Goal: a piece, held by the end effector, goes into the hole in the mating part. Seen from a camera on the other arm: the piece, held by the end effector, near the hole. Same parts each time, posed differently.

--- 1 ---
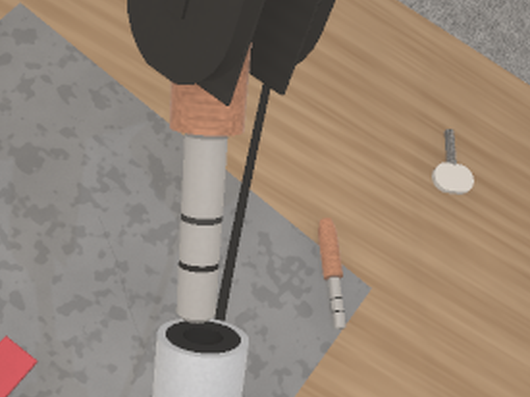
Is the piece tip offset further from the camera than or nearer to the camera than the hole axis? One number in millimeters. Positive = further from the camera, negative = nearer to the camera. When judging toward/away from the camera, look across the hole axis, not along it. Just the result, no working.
-0.7
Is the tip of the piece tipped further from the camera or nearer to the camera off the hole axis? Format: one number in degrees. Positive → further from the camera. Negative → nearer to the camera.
-0.4
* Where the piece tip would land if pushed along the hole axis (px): [193, 337]

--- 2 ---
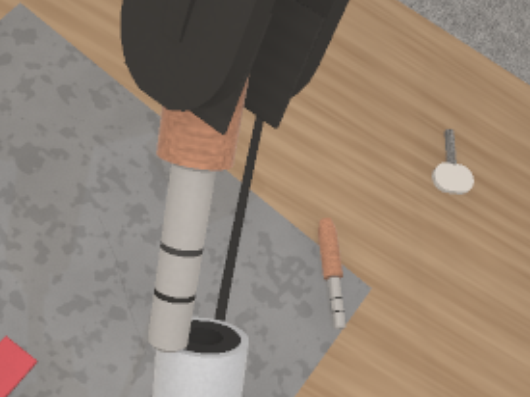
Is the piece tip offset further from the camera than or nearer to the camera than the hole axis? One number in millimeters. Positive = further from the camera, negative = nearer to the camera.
-5.6
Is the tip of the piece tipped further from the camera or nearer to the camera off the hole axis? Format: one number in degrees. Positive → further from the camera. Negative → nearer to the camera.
1.1
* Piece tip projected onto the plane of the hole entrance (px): [166, 348]

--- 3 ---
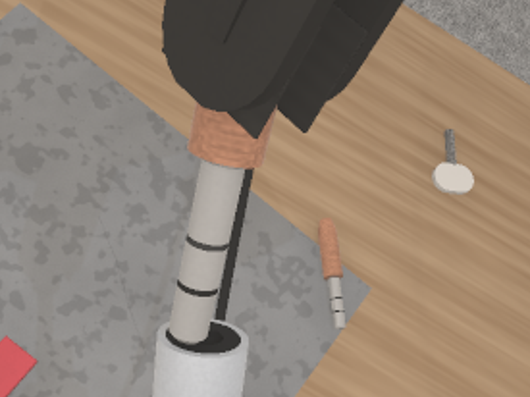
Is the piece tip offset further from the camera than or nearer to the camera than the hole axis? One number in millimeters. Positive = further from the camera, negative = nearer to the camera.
-3.6
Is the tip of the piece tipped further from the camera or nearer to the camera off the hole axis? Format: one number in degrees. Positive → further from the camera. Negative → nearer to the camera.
3.9
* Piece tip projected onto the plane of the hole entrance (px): [186, 344]

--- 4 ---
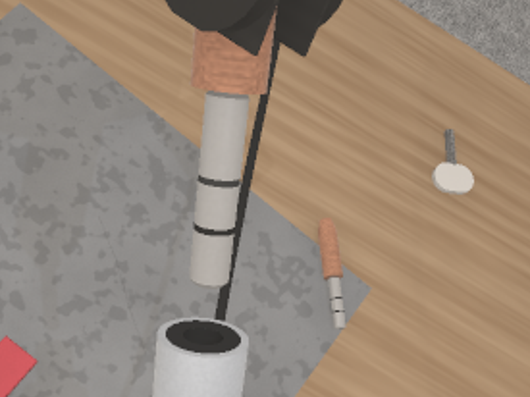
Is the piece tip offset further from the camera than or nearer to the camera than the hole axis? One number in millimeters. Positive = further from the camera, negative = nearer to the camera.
0.0
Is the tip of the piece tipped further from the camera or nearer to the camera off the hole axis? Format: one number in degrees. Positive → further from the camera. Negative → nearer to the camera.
0.0
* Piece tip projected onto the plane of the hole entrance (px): [203, 336]

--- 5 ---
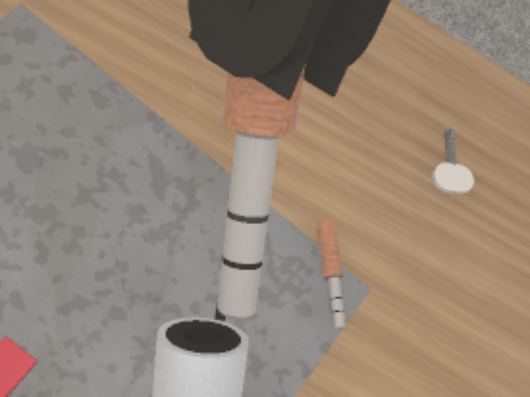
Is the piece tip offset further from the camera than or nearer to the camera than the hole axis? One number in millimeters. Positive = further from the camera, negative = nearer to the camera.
1.0
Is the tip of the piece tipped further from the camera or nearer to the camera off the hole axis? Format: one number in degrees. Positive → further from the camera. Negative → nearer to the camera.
0.0
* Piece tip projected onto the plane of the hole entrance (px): [232, 337]

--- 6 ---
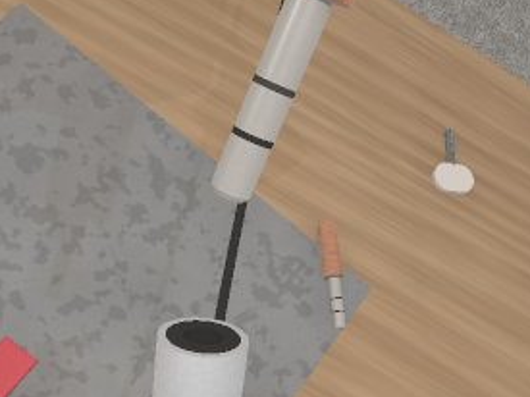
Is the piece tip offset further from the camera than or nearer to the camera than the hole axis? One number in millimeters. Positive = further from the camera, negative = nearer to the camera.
-1.2
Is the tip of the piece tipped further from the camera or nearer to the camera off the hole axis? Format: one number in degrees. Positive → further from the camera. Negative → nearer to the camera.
-2.4
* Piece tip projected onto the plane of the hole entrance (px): [212, 340]

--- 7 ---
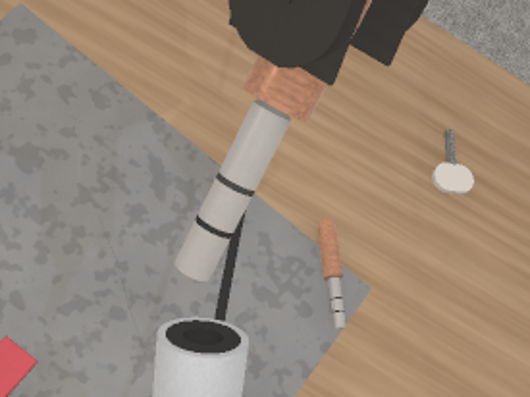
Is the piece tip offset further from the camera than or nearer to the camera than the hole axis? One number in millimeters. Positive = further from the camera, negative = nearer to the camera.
2.8
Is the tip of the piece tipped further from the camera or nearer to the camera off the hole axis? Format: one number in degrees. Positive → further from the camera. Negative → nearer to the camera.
-0.7
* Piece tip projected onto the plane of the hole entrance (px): [184, 327]

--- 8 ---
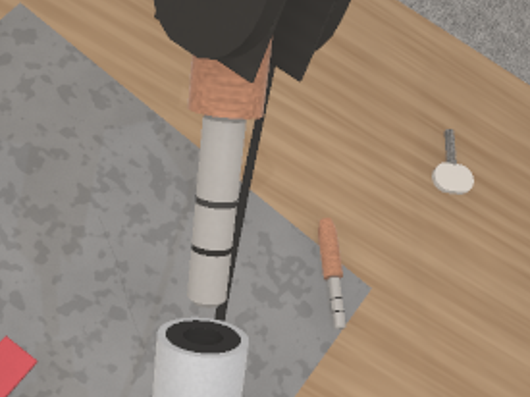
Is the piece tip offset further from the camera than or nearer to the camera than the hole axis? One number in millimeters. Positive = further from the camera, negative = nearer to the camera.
0.1
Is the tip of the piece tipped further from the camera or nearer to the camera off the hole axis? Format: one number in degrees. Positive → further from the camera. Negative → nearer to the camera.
0.0
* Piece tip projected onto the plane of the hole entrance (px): [202, 336]
